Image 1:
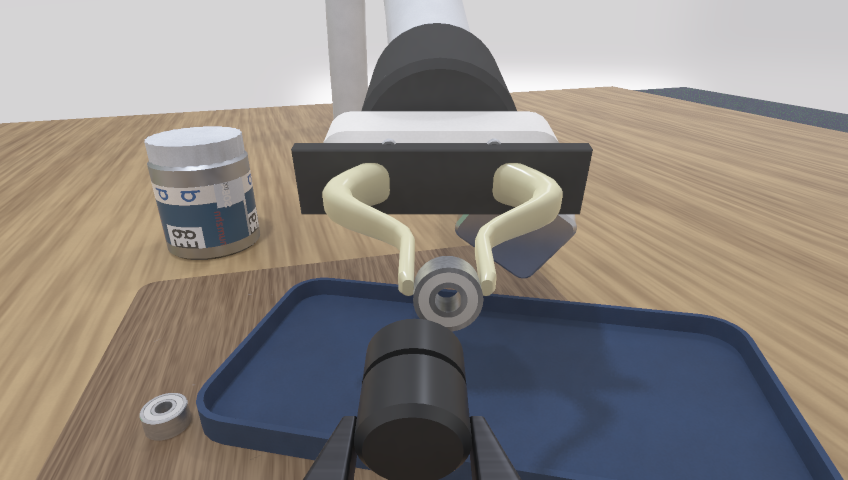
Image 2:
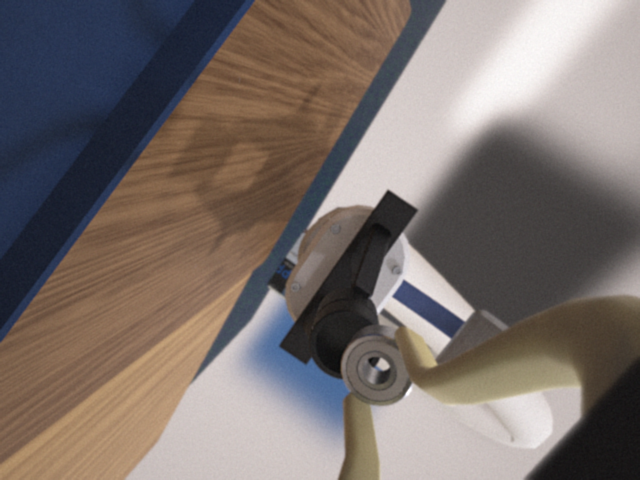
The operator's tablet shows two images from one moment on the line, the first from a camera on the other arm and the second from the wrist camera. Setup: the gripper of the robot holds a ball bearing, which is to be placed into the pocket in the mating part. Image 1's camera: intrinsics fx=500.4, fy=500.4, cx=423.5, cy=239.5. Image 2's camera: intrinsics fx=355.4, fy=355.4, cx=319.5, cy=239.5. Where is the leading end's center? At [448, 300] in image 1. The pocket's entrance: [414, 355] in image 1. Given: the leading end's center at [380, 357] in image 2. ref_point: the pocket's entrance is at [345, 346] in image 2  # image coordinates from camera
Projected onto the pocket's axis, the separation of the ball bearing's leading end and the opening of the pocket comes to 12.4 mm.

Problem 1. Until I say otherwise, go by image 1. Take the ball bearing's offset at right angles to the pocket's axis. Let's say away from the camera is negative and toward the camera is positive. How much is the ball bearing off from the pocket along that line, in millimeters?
+5.3 mm
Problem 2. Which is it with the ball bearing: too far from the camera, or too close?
Too close to the camera, 5.3 mm.
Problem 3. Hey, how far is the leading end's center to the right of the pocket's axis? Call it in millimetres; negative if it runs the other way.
+7.7
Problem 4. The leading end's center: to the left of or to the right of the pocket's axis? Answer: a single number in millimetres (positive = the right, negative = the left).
+7.7
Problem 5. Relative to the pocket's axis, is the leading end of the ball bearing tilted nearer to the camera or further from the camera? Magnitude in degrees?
12° nearer
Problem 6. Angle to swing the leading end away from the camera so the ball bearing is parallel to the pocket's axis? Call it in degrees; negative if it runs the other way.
+12
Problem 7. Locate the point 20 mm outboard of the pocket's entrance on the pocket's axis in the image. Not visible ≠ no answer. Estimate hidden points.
[416, 299]
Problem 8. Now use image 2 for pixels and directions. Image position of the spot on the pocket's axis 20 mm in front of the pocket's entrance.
[342, 385]
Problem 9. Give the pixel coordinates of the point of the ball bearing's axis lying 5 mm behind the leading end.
[378, 365]
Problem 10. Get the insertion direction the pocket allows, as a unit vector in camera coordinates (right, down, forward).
[0.10, -0.15, 0.98]
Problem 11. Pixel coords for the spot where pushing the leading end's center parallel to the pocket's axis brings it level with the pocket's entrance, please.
[377, 336]
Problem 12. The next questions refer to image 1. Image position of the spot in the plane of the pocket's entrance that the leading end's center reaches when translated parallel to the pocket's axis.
[450, 335]
